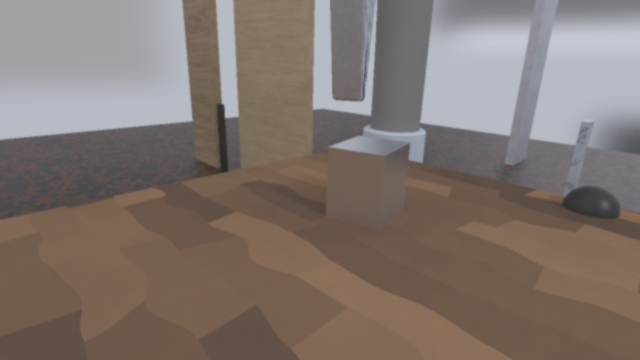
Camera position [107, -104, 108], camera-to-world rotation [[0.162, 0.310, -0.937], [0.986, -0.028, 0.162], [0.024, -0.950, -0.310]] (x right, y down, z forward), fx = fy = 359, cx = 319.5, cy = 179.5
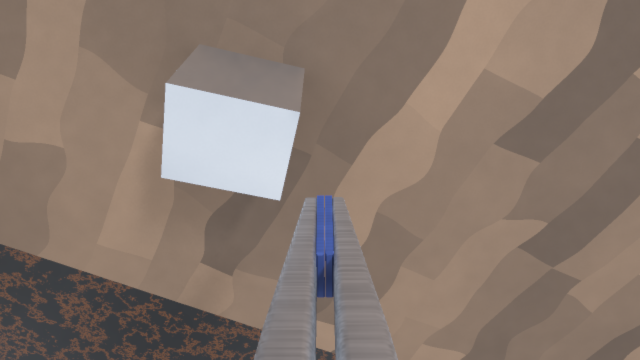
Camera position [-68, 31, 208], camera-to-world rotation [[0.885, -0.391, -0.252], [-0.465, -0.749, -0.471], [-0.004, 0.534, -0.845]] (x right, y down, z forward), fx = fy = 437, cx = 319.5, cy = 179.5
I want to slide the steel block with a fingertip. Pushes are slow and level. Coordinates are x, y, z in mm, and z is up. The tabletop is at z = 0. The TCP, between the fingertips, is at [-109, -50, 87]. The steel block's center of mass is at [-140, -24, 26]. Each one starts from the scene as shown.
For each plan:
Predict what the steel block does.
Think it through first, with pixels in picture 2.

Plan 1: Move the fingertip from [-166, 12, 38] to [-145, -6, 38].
Center of mass: [238, 119]
Path: [130, 85] to [197, 100]
Looking along the push, its line passes 10 mm left of the center of mass.
Pushing on the left turns it clockwise.
Answer: It slides, and turns clockwise by about 5° (seen from above).

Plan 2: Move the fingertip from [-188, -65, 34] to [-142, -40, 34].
Center of mass: [238, 119]
Path: [201, 230] to [251, 156]
Looking along the push, its line passes 13 mm right of the center of mass.
Pushing on the right turns it counterclockwise.
Answer: It slides, and turns counterclockwise by about 20° (seen from above).

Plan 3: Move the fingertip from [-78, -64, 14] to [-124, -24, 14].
Center of mass: [238, 119]
Path: [394, 121] to [271, 94]
Looking along the push, its line passes 10 mm right of the center of mass.
Pushing on the right turns it counterclockwise.
Answer: It slides, and turns counterclockwise by about 20° (seen from above).

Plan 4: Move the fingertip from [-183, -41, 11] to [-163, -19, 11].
Center of mass: [238, 119]
Path: [193, 168] to [197, 117]
Looking along the push, its line passes 21 mm left of the center of mass.
Pushing on the left turns it clockwise.
Answer: It slides, and turns clockwise by about 25° (seen from above).

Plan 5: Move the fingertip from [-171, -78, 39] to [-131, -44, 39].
Center of mass: [238, 119]
Path: [241, 243] to [274, 158]
Looking along the push, its line passes 21 mm right of the center of mass.
Pushing on the right turns it counterclockwise.
Answer: It slides, and turns counterclockwise by about 30° (seen from above).

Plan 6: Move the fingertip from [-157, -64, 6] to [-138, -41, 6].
Center of mass: [238, 119]
Path: [258, 177] to [266, 127]
Looking along the push, its line passes 12 mm right of the center of mass.
Pushing on the right turns it counterclockwise.
Answer: It slides, and turns counterclockwise by about 20° (seen from above).
